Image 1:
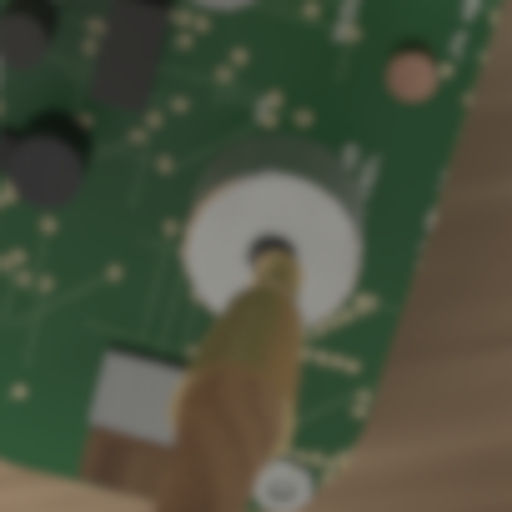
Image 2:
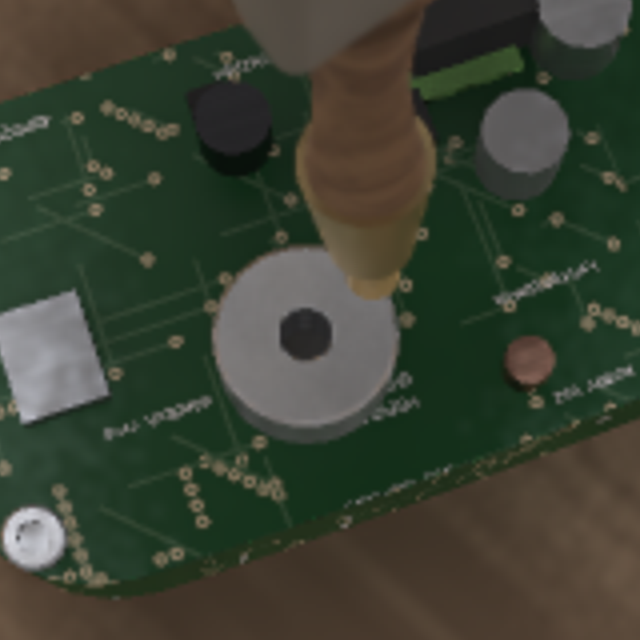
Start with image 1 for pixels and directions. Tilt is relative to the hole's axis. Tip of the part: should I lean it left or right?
Left.
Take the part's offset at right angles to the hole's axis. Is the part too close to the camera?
Yes.
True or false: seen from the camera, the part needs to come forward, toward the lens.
False
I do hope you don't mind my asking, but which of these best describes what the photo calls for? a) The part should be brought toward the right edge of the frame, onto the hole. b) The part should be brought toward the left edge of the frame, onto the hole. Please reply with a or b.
b
